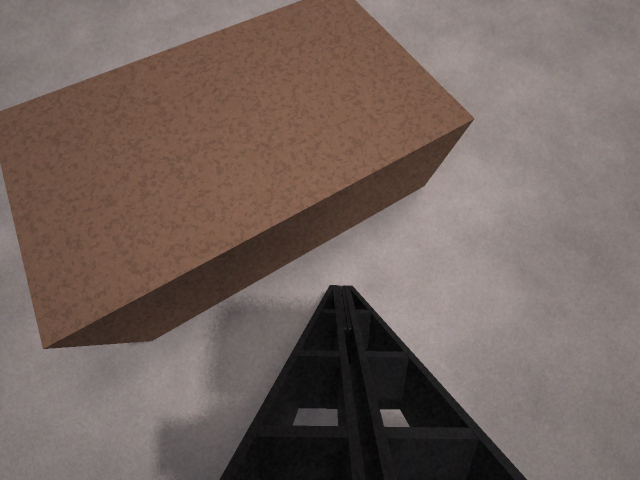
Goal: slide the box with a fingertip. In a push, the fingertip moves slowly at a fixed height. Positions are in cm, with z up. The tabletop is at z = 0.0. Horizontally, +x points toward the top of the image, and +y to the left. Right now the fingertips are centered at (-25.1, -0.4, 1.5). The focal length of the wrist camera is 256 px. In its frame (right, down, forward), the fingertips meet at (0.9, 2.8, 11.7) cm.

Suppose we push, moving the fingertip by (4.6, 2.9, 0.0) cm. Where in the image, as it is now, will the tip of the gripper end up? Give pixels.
(282, 208)

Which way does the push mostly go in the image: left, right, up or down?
up

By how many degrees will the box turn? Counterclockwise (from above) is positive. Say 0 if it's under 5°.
0
